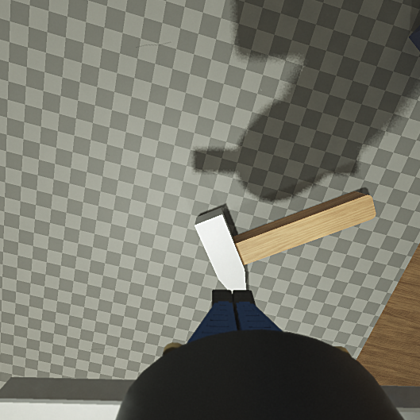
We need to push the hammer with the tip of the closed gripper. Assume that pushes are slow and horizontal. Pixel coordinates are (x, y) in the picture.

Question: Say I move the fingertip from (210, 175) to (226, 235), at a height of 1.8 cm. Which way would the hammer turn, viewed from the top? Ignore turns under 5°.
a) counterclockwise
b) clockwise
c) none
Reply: c
